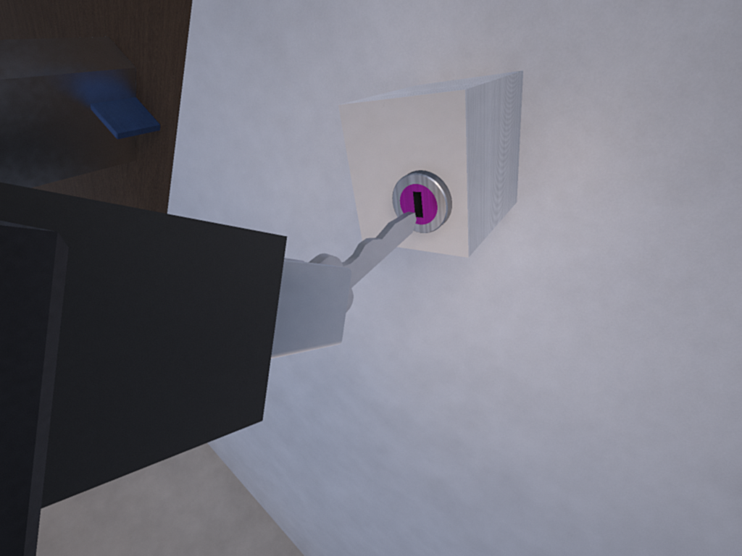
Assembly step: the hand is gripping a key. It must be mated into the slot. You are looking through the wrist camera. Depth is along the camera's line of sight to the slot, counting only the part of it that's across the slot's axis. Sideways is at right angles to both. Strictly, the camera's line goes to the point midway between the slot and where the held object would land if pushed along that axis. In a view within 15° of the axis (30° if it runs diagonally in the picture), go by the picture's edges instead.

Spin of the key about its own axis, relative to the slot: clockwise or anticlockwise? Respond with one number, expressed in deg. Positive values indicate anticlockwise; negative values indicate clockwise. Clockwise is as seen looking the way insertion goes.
0
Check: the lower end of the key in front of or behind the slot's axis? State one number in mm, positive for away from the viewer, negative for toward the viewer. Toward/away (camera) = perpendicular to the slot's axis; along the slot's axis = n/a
-2.1
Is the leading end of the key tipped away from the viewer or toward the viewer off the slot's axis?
toward
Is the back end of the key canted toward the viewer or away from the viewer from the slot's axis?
away
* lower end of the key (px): (412, 215)
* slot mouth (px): (418, 204)
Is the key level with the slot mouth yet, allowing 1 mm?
no
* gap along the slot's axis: 9.0 mm
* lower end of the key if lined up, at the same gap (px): (405, 214)
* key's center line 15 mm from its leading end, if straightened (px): (387, 234)
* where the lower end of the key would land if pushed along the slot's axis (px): (425, 206)
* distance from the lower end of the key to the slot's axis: 2.7 mm
